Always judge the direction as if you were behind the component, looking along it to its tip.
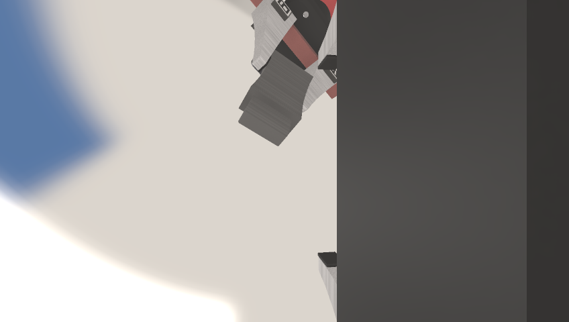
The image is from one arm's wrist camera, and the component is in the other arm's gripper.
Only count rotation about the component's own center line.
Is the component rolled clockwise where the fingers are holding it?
Yes
